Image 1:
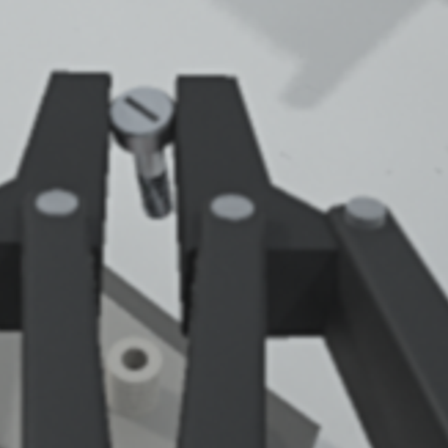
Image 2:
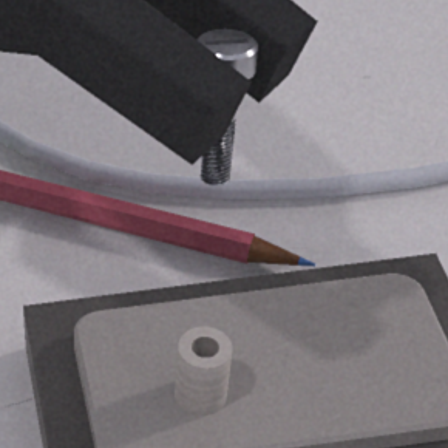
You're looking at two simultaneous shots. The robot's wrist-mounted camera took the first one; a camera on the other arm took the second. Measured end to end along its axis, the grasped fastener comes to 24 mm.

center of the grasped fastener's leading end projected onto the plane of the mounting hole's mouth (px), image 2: (198, 356)
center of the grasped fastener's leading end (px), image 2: (215, 178)
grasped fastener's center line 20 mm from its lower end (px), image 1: (144, 129)
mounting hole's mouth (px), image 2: (205, 347)
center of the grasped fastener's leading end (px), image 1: (158, 208)
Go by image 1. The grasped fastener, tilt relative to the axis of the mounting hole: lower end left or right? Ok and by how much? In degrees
right, 8°
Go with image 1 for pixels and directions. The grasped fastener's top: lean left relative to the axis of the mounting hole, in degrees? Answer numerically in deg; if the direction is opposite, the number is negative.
+8
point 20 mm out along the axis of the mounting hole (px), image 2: (212, 275)
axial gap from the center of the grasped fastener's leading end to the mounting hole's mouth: 45.4 mm
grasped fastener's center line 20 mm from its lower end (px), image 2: (224, 68)
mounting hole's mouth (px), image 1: (134, 359)
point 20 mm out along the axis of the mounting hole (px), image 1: (137, 300)
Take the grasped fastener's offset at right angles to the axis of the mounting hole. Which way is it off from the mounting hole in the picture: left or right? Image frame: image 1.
Right
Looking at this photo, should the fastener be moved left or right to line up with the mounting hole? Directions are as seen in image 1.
It should be moved left.
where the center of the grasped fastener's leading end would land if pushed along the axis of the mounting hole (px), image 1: (148, 358)
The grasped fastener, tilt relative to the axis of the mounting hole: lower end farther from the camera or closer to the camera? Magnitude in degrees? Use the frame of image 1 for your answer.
farther, 5°
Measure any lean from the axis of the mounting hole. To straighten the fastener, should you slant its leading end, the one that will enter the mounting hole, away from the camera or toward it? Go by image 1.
toward
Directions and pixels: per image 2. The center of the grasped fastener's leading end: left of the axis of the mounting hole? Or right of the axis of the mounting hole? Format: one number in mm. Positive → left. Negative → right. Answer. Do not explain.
+1.1
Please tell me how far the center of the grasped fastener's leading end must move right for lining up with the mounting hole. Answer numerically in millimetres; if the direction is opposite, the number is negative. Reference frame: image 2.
+1.1
